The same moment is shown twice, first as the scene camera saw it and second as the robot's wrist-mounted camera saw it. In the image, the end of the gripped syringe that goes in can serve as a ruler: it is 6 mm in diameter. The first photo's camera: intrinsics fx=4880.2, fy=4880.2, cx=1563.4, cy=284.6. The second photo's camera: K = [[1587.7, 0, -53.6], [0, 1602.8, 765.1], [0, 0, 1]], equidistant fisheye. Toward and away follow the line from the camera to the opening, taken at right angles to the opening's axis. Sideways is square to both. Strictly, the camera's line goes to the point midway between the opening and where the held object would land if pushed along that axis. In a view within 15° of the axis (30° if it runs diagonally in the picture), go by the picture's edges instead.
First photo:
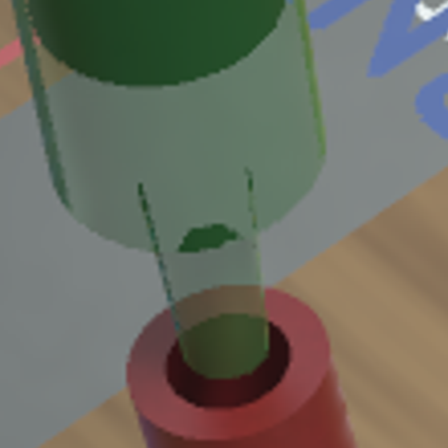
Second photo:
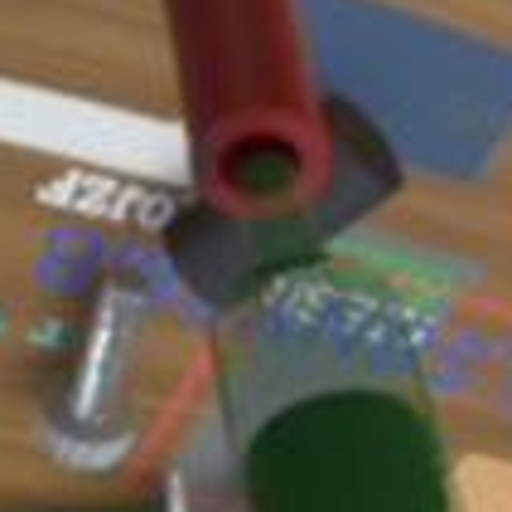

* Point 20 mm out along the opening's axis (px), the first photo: (159, 127)
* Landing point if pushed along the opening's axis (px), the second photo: (262, 165)

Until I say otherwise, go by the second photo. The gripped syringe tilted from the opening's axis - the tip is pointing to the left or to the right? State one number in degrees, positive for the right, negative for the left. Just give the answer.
-4

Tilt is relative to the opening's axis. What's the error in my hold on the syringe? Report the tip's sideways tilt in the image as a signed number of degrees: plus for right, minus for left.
-4°
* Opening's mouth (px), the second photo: (259, 164)
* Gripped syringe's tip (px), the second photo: (264, 178)
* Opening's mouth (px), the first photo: (228, 361)

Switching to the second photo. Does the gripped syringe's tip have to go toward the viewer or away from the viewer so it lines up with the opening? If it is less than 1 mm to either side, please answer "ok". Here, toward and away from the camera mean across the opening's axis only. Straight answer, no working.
ok
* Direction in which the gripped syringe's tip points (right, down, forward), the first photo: [-0.09, 0.64, 0.77]
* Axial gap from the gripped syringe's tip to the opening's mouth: 0.0016 m

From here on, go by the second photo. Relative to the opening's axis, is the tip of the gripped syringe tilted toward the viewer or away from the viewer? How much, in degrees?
Away, 1°
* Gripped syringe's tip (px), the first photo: (225, 345)
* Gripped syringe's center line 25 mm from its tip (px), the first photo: (168, 47)
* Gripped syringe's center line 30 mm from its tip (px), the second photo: (340, 464)
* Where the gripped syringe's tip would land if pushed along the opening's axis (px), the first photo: (231, 363)

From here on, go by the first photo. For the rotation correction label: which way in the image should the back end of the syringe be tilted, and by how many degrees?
Left, 3°

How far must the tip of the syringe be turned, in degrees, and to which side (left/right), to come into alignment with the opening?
3 degrees, right
